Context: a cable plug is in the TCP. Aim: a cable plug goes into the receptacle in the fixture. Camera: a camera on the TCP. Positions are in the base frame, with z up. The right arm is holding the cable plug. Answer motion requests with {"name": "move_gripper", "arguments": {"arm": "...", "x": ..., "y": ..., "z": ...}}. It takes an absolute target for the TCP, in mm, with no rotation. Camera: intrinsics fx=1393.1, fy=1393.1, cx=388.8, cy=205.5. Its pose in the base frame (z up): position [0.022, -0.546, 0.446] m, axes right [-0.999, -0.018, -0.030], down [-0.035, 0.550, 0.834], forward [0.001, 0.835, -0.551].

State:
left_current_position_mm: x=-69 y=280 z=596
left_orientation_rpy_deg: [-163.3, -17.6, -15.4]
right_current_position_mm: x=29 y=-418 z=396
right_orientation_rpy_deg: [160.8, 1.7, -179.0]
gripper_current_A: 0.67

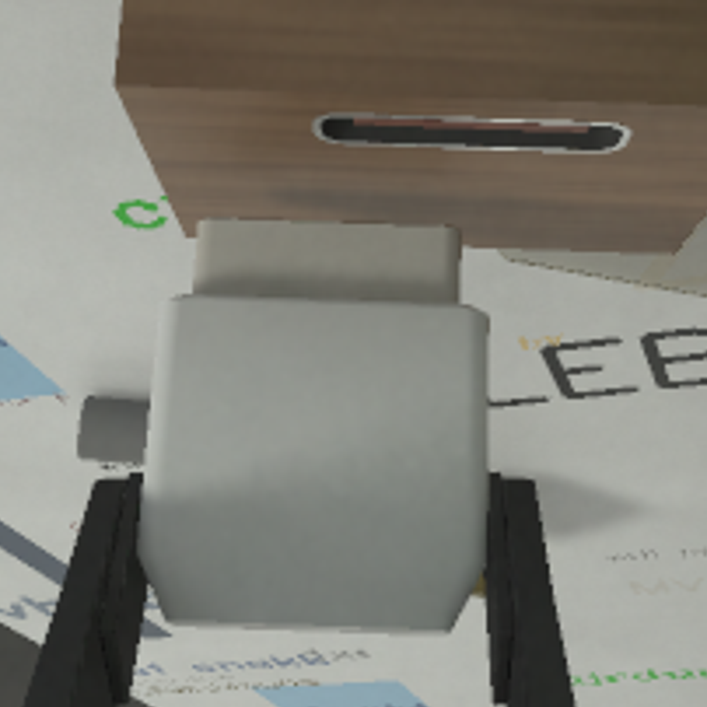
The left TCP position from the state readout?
x=-69 y=280 z=596

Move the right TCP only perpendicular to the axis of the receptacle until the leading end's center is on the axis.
{"name": "move_gripper", "arguments": {"arm": "right", "x": 16, "y": -435, "z": 401}}
